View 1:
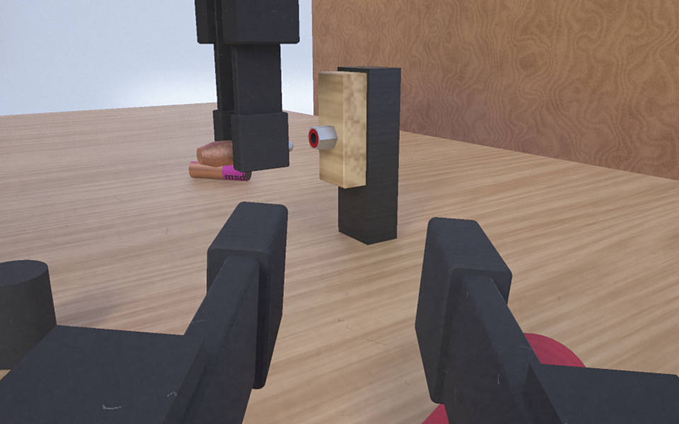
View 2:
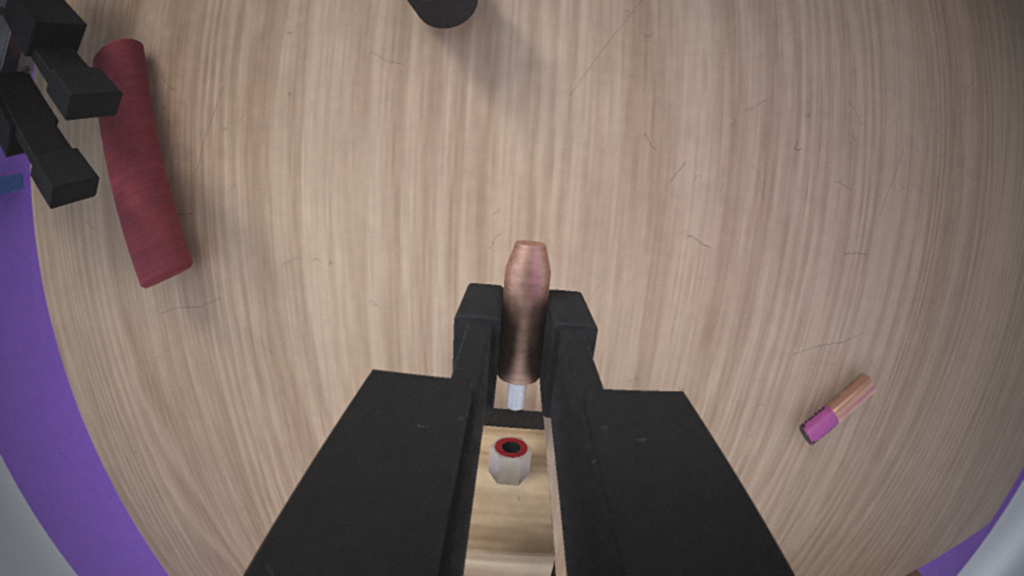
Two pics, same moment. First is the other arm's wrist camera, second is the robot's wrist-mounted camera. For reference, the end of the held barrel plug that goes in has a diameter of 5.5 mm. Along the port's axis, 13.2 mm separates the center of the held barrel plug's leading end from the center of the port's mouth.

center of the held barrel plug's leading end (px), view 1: (291, 146)
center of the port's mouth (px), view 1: (313, 138)
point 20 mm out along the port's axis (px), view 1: (279, 141)
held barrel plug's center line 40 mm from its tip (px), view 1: (217, 154)
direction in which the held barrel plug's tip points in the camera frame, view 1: [0.84, -0.16, 0.53]
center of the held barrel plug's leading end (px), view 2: (515, 407)
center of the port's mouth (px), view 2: (511, 447)
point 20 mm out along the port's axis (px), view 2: (516, 392)
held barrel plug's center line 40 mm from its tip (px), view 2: (527, 275)
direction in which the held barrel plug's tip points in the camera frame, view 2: [-0.08, 0.95, 0.29]
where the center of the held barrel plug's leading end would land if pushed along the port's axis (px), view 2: (511, 441)
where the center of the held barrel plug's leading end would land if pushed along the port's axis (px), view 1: (313, 143)
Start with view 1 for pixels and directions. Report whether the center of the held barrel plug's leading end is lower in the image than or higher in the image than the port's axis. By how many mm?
lower, 2.7 mm
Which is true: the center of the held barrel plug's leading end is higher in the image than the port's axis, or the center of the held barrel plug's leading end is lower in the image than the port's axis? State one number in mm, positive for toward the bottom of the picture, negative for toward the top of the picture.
2.7
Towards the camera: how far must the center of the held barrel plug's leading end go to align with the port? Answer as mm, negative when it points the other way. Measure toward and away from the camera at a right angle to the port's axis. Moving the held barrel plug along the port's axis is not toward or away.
0.6
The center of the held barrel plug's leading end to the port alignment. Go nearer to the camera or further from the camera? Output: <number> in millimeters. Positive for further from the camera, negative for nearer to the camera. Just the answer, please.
-0.6
